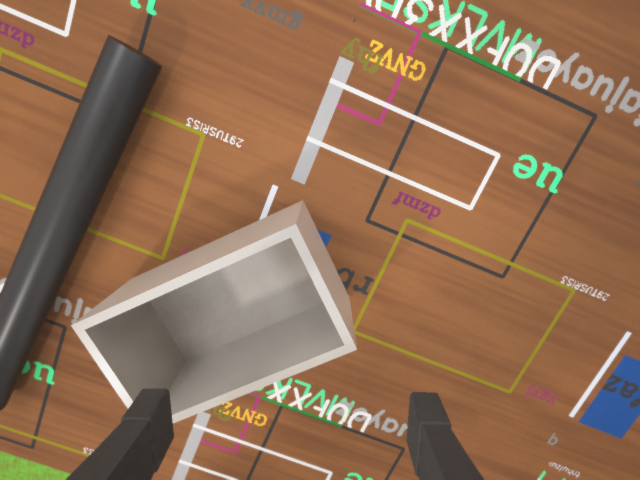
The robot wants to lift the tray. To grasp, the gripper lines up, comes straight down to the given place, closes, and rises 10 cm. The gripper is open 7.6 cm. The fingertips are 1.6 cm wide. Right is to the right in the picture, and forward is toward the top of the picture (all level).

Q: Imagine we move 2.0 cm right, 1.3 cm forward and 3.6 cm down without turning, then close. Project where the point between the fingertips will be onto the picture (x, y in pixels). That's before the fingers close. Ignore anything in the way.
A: [346, 326]

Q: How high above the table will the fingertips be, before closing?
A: 5.6 cm

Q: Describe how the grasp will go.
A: The fingers miss it, and close on air.

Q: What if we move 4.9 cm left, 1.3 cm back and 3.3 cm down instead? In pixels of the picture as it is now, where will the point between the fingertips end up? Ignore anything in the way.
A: [178, 385]

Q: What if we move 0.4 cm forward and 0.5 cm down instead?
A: [290, 395]
